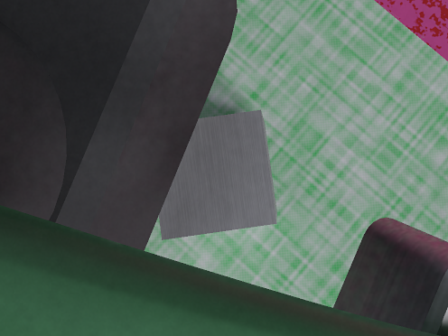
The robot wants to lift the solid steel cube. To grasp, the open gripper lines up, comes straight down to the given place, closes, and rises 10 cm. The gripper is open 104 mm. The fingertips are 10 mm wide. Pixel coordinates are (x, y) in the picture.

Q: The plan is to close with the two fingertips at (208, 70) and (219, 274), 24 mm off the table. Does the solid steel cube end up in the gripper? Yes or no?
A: Yes
